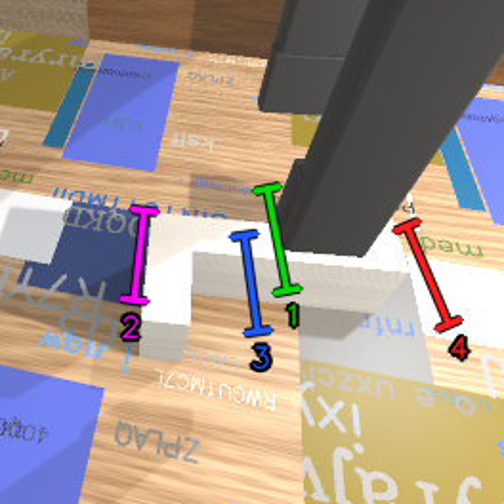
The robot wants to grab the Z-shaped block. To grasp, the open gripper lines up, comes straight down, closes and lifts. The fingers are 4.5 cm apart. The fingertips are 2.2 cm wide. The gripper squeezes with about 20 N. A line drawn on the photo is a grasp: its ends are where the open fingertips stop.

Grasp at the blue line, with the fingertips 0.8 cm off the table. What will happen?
It's held firmly, and lifts cleanly.
